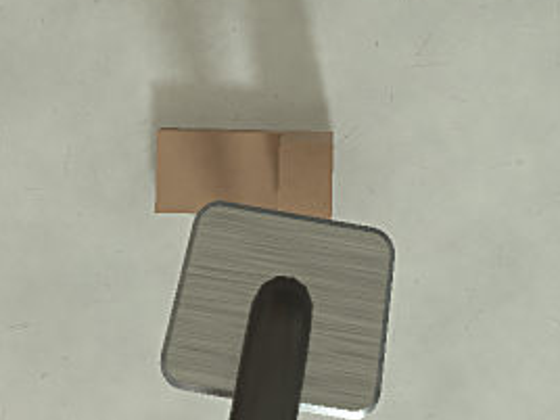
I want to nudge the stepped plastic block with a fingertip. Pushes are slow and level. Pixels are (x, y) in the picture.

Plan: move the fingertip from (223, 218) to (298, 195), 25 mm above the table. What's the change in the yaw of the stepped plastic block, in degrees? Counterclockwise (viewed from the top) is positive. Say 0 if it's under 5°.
10
